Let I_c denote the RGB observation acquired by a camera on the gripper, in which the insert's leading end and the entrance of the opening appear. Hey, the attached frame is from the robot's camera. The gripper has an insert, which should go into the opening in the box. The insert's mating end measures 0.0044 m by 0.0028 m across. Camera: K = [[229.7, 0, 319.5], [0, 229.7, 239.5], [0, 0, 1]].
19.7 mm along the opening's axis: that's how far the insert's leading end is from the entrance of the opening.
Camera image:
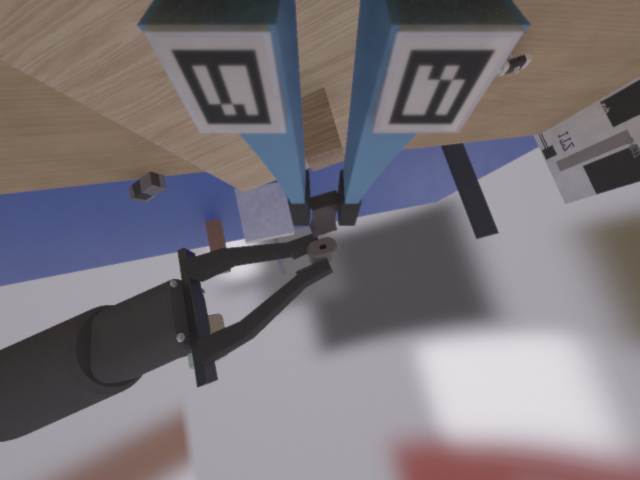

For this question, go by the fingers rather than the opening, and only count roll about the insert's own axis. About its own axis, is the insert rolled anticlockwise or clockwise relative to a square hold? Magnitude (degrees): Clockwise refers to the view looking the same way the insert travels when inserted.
Hard to tell from this view: somewhere between 3.0° anticlockwise and 39.0° anticlockwise. I'd look again from closer, or from another side.
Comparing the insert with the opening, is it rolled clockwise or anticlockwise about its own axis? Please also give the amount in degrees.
Can't tell exactly from this view: somewhere between 9.0° clockwise and 27.0° anticlockwise. I'd look again from closer, or from another side.
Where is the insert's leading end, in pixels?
(323, 232)
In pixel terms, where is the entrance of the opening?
(322, 246)
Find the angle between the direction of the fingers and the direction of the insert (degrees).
0.0°
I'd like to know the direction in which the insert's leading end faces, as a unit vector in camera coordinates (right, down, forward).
[0.00, 0.43, 0.90]
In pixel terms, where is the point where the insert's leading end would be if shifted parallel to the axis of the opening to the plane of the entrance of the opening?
(322, 246)
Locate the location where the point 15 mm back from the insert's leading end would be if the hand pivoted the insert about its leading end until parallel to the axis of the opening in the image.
(323, 218)
